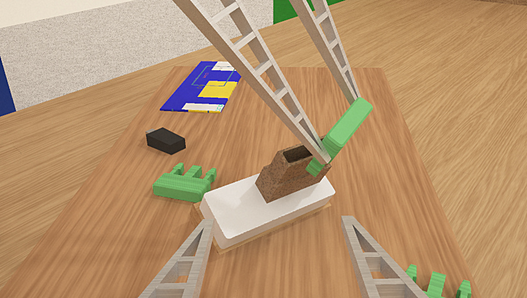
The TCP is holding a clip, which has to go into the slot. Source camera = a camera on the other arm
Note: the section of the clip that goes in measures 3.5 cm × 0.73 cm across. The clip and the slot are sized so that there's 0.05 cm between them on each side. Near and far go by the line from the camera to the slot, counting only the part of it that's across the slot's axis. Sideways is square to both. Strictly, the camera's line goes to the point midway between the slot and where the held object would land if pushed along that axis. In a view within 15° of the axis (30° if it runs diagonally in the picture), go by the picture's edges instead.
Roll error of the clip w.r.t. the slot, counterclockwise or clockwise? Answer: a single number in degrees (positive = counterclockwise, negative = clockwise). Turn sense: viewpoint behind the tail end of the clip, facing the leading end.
24

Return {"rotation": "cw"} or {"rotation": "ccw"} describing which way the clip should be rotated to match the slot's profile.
{"rotation": "cw"}

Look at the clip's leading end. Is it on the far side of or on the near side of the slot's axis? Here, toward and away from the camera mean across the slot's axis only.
near side

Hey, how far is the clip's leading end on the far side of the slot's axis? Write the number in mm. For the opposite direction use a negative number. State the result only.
-4.3

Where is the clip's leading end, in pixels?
(323, 156)

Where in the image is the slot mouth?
(309, 149)

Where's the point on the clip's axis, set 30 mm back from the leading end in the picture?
(346, 127)

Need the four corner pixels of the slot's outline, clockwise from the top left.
(281, 152), (329, 136), (336, 146), (289, 164)

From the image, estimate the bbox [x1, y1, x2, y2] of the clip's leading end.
[304, 137, 341, 177]

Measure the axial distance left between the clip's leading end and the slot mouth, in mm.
6.7 mm

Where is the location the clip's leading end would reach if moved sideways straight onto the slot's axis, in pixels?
(313, 143)
